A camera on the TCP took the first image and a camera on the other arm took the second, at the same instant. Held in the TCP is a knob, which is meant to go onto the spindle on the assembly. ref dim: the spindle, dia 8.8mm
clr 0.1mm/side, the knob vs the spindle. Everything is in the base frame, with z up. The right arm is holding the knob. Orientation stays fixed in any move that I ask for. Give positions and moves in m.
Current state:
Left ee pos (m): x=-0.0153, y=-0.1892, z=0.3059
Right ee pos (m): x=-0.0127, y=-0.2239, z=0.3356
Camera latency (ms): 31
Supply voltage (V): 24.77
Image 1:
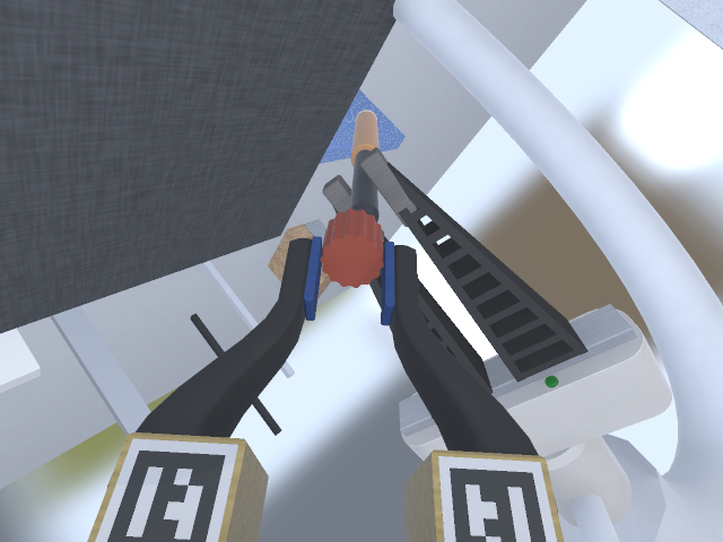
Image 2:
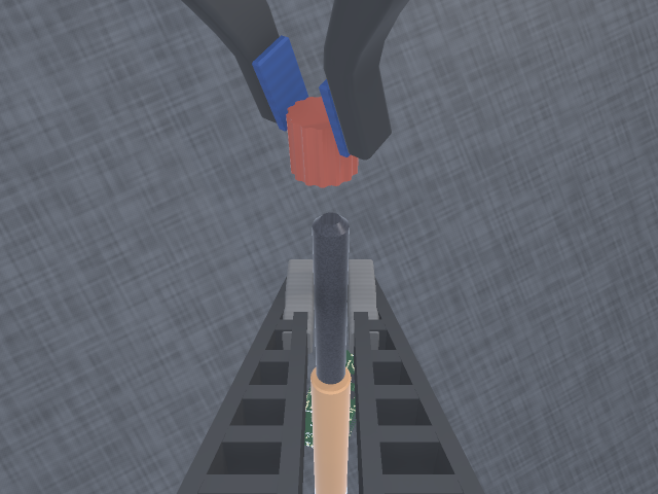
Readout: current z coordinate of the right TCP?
0.3356 m
